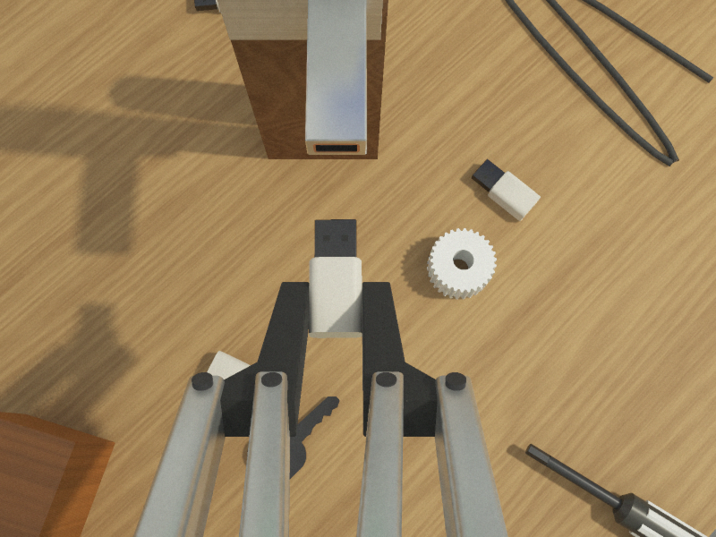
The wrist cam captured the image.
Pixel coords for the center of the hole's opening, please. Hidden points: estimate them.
[336, 148]

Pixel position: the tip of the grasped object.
[335, 221]

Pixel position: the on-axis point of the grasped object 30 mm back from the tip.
[335, 323]

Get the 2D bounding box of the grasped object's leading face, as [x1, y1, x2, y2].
[314, 219, 356, 224]

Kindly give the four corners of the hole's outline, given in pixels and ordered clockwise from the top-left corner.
[315, 144], [357, 144], [357, 151], [316, 151]

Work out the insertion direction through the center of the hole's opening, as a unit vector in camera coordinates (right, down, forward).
[0.00, -0.97, 0.25]

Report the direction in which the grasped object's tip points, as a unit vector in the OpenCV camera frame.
[-0.01, -0.97, 0.26]

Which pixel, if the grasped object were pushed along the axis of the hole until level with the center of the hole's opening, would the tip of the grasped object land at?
[336, 148]

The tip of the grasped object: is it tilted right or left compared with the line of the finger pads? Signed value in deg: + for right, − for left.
0

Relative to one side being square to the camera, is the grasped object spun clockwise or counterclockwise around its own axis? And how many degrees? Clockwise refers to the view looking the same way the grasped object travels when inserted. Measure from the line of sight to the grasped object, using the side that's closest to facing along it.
counterclockwise, 2 degrees

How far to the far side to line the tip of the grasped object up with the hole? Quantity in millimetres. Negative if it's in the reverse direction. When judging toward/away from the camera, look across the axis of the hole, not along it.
0.0
